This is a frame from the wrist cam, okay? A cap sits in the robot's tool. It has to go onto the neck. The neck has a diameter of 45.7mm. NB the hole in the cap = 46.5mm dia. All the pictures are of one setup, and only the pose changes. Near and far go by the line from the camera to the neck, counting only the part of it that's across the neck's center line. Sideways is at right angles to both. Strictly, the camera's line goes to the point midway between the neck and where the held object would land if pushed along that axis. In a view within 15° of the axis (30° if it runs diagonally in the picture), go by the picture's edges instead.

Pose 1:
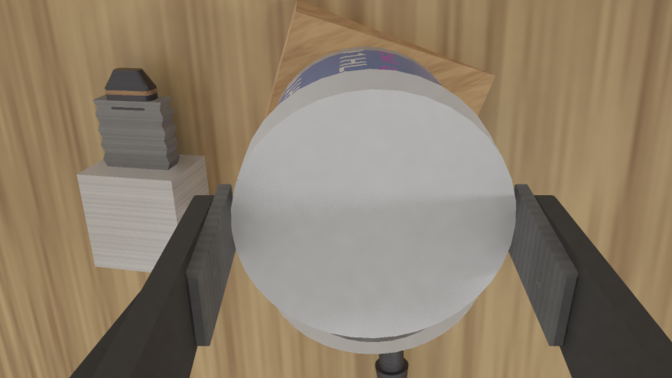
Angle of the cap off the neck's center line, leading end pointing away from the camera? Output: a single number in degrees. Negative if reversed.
0

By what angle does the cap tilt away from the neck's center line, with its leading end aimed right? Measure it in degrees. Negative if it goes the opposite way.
0

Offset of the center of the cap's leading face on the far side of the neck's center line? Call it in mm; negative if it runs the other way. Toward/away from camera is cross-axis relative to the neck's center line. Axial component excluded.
-17
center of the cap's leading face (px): (370, 196)
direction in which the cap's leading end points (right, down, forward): [0.00, -0.47, 0.88]
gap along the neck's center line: 1 mm

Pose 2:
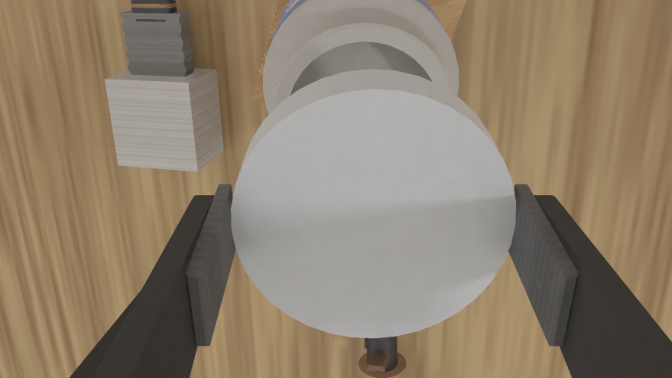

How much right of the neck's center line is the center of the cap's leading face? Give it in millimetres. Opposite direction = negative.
0

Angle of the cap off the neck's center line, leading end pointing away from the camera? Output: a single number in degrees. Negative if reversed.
0

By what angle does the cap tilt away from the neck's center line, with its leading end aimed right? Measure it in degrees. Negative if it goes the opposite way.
0

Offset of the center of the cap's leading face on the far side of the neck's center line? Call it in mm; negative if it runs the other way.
0
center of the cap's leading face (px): (370, 196)
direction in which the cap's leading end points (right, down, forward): [0.00, -0.47, 0.88]
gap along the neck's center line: 42 mm

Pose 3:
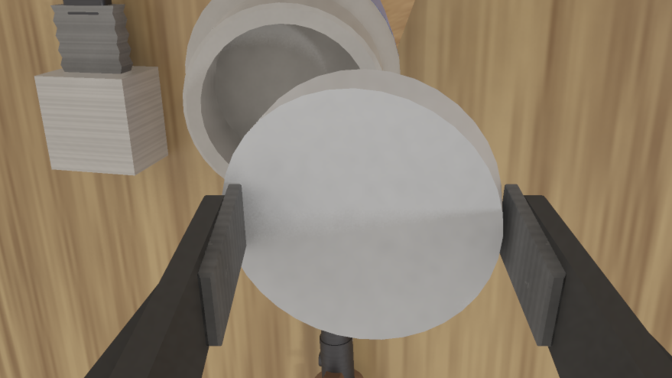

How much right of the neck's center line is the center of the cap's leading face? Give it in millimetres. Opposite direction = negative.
18

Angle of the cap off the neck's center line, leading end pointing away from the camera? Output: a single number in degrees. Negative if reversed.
-2

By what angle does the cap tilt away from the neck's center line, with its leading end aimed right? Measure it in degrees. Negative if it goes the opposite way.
11

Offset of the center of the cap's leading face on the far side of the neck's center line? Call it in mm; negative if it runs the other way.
7
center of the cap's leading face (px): (367, 197)
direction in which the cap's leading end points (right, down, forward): [0.19, -0.46, 0.87]
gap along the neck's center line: 28 mm

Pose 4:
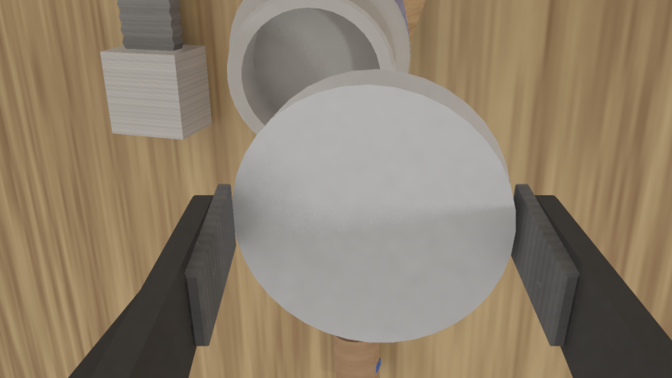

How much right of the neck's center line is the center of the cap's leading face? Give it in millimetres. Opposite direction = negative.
19

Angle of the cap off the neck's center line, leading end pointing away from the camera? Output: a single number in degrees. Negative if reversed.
2

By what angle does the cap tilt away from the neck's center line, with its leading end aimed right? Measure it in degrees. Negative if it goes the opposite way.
6

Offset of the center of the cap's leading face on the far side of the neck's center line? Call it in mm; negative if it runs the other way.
2
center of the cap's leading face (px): (376, 198)
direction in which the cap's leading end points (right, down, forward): [0.16, -0.41, 0.90]
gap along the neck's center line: 60 mm

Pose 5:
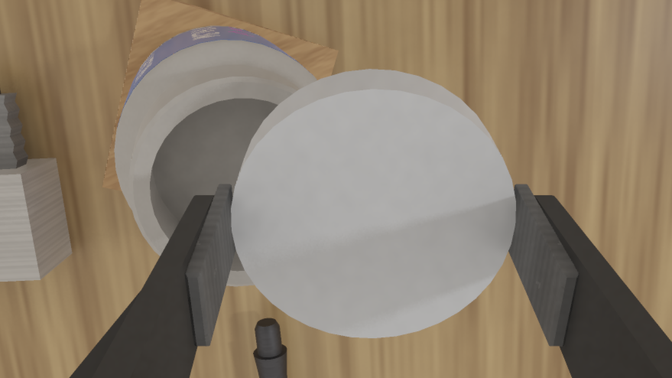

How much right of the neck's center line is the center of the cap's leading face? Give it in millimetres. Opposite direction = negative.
21

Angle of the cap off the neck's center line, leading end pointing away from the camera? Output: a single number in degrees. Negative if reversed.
-1

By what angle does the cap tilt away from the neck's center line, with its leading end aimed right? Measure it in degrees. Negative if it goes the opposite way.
16
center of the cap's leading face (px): (370, 196)
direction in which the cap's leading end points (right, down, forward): [0.00, -0.47, 0.88]
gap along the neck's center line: 18 mm

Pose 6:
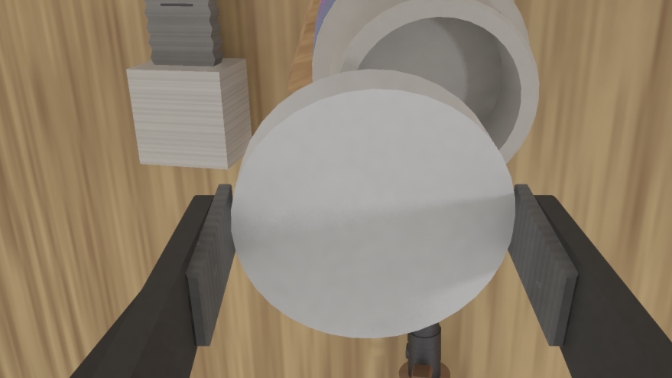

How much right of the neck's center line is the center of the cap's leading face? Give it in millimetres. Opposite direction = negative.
-17

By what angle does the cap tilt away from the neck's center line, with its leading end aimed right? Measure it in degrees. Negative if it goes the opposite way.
-1

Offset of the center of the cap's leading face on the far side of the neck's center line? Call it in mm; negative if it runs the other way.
4
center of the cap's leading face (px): (369, 196)
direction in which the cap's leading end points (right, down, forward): [-0.03, -0.47, 0.88]
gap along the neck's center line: 26 mm
